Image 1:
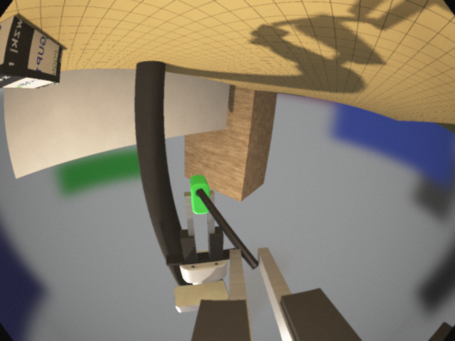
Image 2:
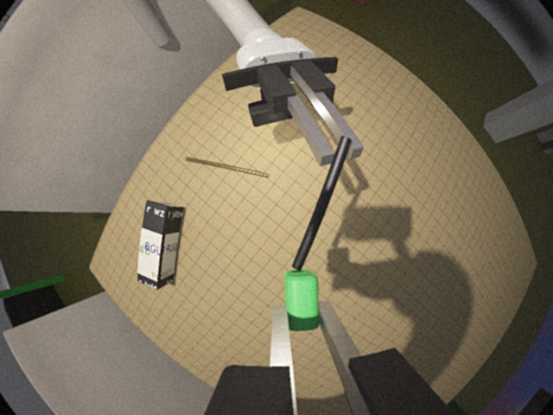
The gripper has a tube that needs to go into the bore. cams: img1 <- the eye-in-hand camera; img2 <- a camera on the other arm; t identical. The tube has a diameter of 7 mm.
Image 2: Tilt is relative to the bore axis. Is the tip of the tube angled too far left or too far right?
Too far left
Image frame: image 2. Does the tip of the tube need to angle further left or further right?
Further right
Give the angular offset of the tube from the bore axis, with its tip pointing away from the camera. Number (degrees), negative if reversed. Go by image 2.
23
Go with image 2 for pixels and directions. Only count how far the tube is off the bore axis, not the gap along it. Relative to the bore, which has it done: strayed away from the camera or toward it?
away
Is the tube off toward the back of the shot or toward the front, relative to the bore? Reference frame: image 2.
Toward the back
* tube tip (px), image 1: [199, 191]
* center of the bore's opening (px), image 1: [199, 192]
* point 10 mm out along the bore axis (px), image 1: [200, 197]
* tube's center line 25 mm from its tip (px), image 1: [212, 210]
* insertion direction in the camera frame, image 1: [-0.25, -0.25, 0.94]
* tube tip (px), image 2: [296, 267]
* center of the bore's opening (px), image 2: [297, 271]
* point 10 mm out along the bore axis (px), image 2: [296, 255]
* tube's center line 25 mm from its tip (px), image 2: [311, 233]
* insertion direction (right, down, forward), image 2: [0.04, 0.98, -0.17]
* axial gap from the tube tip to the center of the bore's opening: 2.2 mm
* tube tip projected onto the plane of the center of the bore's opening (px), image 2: [296, 270]
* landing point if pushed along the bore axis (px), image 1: [199, 190]
